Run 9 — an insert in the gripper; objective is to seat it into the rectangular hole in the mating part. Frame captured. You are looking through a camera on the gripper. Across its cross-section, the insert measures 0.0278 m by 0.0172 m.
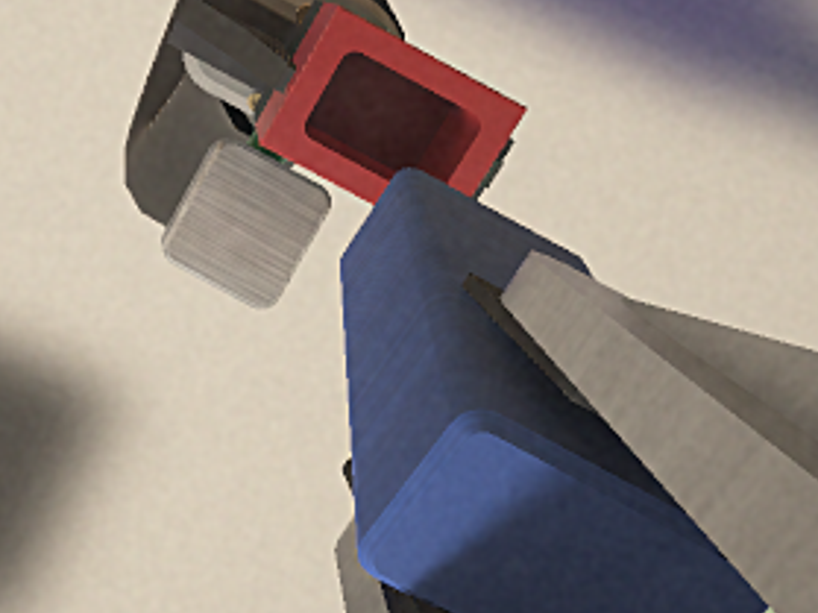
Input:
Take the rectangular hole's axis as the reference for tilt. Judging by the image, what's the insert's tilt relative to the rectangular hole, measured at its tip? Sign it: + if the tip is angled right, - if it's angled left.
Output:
4°

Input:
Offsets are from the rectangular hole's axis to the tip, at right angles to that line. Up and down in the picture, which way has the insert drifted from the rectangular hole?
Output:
Down

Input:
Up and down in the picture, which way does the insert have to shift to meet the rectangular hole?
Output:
Up

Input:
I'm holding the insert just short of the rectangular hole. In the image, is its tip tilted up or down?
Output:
Up

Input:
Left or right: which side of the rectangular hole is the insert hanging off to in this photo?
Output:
right

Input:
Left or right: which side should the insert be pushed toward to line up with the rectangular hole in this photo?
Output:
left

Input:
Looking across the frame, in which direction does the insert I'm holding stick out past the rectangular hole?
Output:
To the right.
